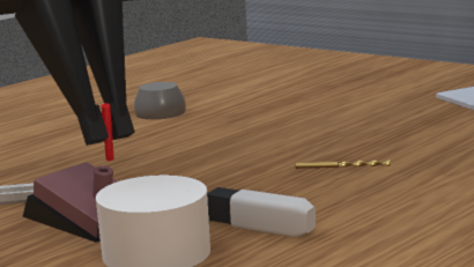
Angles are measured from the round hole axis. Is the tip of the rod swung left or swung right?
It's swung right.
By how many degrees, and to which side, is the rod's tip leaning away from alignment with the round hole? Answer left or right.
7.4 degrees, right
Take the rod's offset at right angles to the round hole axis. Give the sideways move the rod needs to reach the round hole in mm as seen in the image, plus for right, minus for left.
-2.8 mm
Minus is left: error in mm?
2.8 mm
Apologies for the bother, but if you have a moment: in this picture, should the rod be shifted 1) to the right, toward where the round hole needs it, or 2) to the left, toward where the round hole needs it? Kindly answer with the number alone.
2
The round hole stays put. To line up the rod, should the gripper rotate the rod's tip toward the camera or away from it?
Rotate the tip 5.3° toward the camera.
